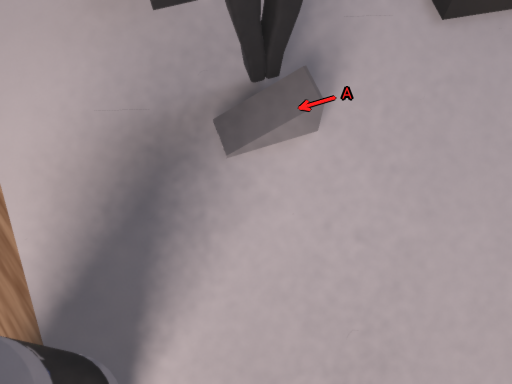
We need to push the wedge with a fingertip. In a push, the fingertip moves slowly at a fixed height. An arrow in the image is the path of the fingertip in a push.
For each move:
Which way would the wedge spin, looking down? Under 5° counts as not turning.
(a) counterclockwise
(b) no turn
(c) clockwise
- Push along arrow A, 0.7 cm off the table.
b
